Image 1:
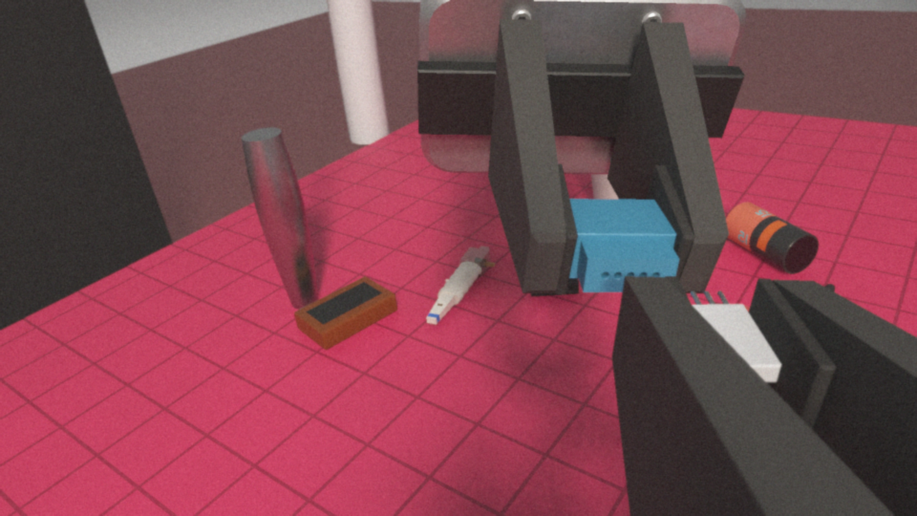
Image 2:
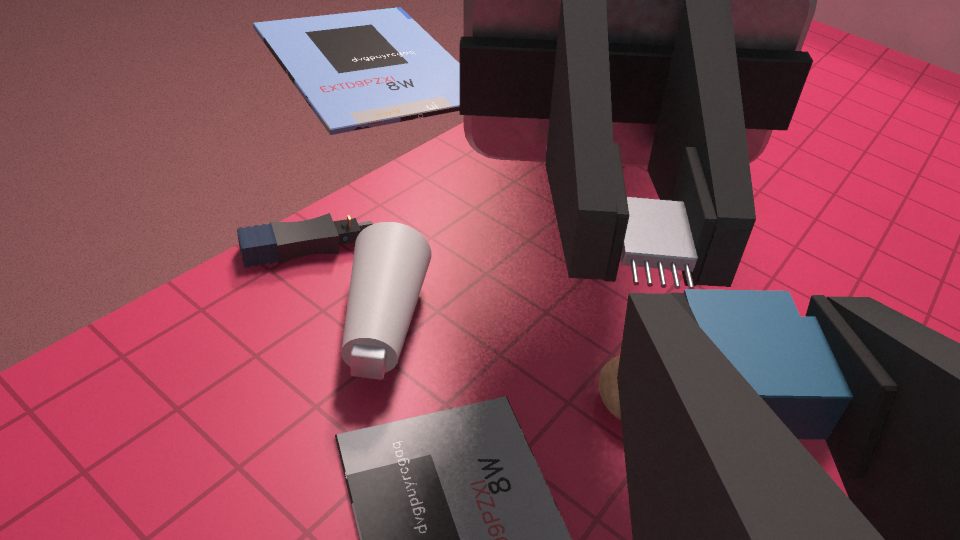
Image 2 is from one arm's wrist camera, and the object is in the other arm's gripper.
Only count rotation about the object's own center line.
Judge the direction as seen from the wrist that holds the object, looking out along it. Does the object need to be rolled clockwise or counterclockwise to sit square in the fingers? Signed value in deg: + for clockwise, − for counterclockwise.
3
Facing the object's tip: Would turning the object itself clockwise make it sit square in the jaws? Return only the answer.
no
